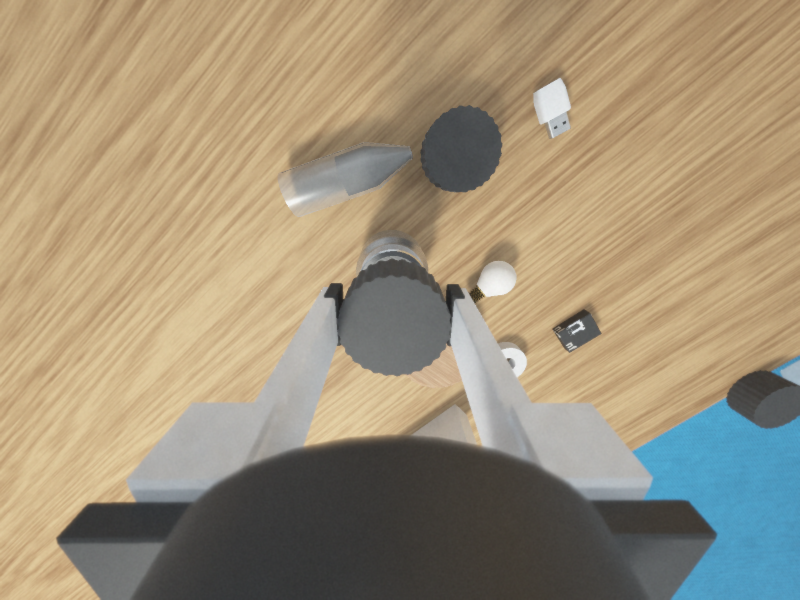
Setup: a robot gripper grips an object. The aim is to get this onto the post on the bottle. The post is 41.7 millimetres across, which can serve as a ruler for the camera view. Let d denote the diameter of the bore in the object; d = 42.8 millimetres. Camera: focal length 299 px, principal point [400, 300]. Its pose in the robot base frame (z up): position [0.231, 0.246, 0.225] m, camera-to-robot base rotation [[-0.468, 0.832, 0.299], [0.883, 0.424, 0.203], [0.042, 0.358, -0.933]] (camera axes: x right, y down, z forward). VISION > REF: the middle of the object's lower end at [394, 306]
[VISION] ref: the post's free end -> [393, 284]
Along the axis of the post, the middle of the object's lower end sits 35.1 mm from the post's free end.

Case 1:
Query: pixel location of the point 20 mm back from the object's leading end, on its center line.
[394, 325]
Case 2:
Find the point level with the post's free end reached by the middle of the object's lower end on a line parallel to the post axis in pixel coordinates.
[393, 284]
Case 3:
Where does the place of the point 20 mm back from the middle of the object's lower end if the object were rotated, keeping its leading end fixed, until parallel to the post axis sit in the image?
[395, 323]
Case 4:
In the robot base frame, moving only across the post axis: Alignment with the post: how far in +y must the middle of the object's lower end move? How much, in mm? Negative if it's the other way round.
0
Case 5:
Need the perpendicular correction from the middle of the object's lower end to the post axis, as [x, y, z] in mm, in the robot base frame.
[0.0, 0.0, 0.0]
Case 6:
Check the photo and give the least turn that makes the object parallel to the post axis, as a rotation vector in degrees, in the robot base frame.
[0, -3, 0]
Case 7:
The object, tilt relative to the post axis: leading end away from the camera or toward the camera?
toward
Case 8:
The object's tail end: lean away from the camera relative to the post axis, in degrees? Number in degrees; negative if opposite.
2.7
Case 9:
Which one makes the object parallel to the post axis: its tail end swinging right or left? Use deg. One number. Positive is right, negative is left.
1.9
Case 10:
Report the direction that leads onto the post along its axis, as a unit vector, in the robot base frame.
[0.00, 0.00, -1.00]
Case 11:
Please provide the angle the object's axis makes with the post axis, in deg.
3.3°
